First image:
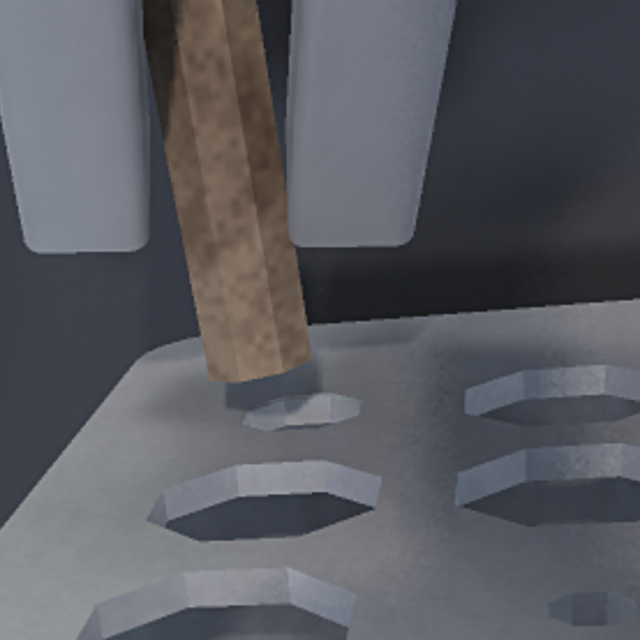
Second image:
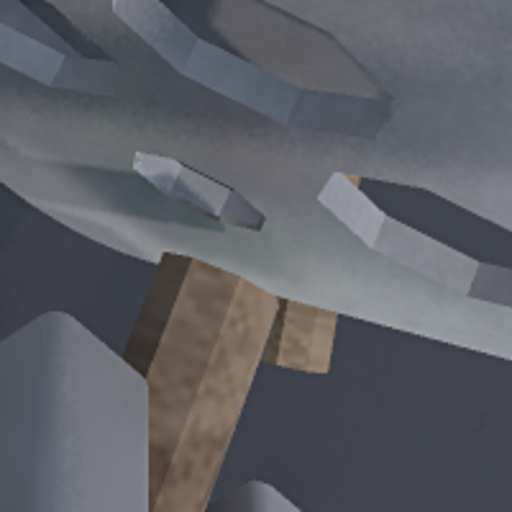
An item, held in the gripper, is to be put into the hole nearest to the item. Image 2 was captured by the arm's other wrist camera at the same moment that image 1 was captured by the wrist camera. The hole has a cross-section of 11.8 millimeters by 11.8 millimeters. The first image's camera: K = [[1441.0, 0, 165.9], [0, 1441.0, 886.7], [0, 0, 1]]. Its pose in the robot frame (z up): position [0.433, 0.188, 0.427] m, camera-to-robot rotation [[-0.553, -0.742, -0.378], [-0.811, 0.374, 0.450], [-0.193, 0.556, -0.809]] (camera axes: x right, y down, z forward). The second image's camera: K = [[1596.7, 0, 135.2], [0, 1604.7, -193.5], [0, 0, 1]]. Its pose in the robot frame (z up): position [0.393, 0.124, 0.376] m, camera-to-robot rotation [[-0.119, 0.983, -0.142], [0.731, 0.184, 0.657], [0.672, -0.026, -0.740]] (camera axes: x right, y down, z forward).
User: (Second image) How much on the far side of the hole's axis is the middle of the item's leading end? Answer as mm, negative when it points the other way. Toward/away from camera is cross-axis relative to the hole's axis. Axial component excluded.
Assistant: -0.5
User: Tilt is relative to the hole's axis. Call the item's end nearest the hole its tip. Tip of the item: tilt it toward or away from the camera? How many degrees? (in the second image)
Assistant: Away, 4°
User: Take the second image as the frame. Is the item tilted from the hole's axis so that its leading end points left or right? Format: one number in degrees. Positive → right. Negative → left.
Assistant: -4
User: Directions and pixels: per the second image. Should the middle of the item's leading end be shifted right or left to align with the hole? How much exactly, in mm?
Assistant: left, 4.9 mm
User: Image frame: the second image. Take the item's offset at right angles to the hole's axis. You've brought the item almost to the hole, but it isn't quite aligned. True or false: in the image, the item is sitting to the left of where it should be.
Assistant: False
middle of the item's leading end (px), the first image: (260, 365)
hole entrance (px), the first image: (300, 411)
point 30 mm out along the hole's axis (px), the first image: (278, 84)
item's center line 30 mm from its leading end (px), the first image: (200, 23)
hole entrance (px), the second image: (198, 192)
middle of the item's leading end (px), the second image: (221, 278)
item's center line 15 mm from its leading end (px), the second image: (154, 454)
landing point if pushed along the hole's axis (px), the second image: (249, 216)
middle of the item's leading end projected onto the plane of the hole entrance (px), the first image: (265, 424)
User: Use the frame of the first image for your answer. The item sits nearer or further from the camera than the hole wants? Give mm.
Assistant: Nearer, 3.3 mm.
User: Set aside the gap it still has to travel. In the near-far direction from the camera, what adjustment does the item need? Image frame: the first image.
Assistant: Move it farther from the camera.
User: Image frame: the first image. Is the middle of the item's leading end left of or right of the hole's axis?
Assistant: left
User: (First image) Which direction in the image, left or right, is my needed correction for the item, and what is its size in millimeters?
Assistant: Right, 3.7 mm
